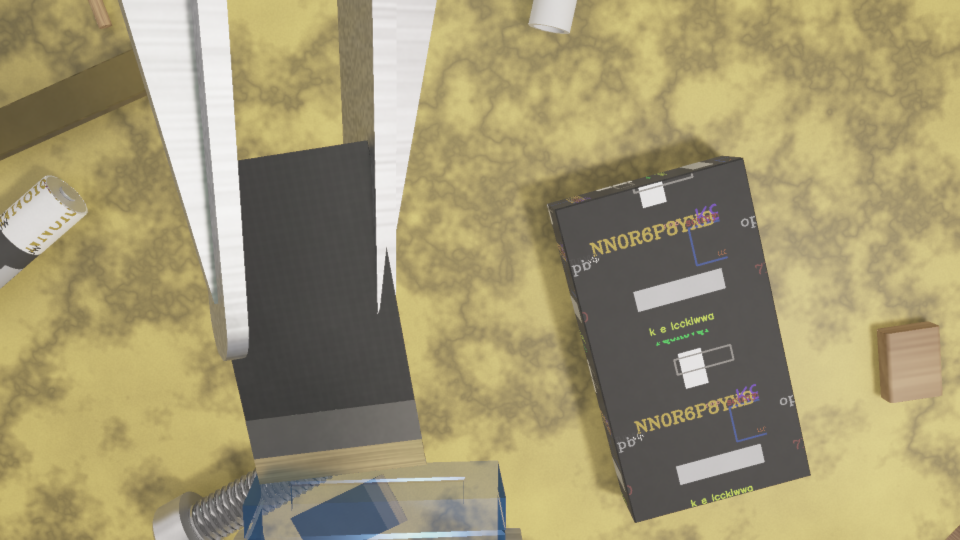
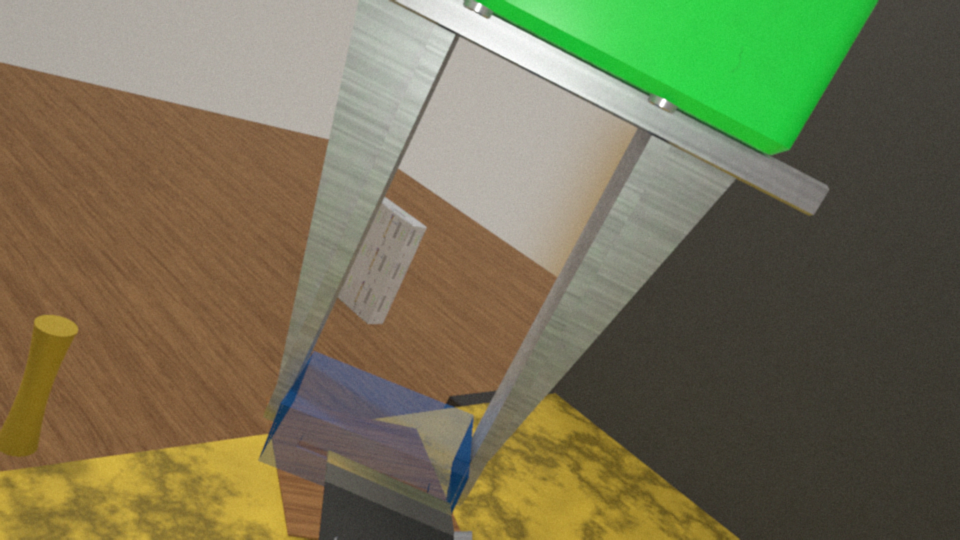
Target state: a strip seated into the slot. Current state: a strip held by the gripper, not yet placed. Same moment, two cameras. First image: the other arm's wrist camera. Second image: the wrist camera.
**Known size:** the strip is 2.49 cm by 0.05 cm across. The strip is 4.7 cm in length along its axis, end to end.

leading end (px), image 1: (342, 473)
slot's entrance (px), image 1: (378, 481)
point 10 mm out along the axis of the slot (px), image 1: (376, 418)
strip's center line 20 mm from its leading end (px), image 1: (315, 343)
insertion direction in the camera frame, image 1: [0.00, 0.98, 0.20]
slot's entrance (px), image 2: (363, 469)
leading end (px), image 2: (390, 478)
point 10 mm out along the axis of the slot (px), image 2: (353, 497)
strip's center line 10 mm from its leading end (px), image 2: (391, 510)
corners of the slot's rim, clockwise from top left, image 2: (299, 441), (428, 492), (425, 496), (297, 446)
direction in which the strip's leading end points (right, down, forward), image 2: [-0.12, -0.30, 0.95]
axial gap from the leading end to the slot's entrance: 2 mm
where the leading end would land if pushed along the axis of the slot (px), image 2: (391, 472)
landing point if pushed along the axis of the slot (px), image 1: (342, 487)
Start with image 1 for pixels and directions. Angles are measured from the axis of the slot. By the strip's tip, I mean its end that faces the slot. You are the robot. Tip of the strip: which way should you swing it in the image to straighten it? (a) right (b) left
b
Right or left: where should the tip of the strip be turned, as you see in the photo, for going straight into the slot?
left
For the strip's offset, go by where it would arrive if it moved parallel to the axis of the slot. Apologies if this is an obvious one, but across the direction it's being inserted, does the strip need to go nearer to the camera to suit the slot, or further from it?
further
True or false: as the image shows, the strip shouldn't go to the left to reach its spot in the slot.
True
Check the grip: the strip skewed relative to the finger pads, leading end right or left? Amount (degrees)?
7° right
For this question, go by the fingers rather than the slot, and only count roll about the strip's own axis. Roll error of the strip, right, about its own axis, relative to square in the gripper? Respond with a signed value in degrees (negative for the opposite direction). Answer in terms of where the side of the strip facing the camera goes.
-32
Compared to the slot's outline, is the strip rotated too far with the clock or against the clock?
with
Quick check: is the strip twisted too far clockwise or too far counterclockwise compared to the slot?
clockwise
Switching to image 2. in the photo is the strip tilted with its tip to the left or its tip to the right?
left
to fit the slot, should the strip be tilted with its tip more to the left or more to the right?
right
